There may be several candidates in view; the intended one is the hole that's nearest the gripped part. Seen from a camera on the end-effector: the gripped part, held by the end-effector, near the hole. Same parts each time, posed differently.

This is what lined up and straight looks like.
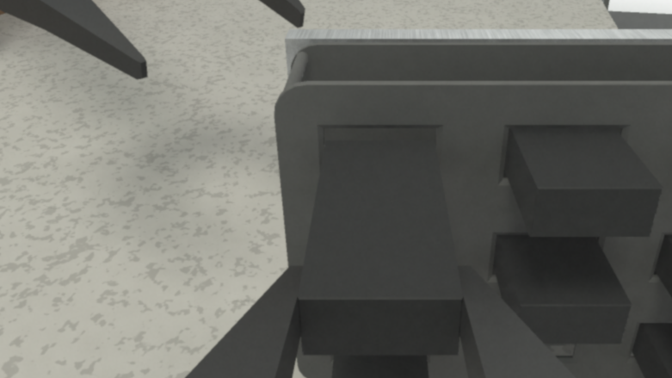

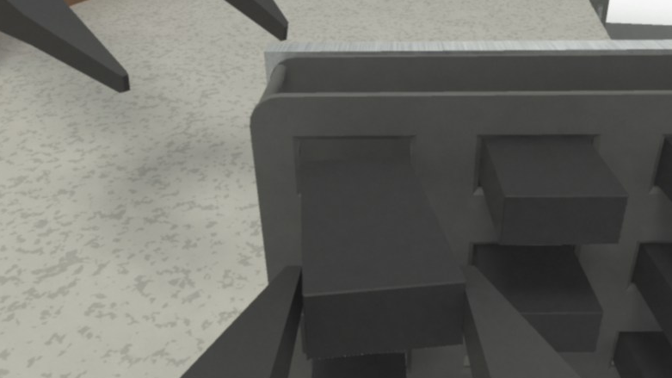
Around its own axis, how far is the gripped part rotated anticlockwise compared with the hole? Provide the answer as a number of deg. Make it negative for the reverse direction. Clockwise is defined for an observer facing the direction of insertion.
0

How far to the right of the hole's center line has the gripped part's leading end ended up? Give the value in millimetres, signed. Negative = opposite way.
0.3

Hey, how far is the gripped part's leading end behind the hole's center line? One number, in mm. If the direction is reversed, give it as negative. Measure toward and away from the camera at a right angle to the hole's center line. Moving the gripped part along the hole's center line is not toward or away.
2.7
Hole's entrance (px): (355,166)
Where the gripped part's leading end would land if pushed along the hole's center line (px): (355,172)
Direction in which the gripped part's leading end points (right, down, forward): [-0.14, -0.35, 0.93]

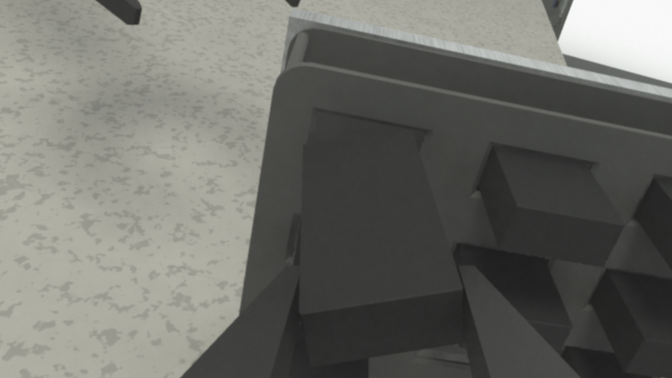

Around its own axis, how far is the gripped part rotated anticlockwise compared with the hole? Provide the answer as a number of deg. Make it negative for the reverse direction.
19

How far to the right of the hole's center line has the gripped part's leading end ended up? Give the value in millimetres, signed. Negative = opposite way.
-2.2

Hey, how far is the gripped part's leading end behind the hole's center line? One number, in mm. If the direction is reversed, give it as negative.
-2.1
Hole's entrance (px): (366,148)
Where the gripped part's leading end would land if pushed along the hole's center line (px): (361,143)
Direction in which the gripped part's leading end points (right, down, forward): [-0.10, -0.48, 0.87]

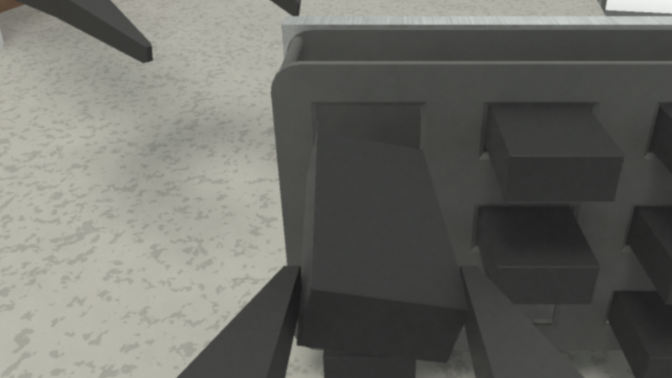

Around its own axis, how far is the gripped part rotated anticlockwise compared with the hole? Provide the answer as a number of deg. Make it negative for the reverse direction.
-14

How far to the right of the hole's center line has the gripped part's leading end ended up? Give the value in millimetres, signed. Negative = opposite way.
-1.2

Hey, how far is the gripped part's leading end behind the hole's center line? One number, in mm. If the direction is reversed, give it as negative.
0.1
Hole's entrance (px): (369,131)
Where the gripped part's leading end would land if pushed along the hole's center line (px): (366,131)
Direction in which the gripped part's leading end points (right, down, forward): [-0.08, -0.46, 0.88]
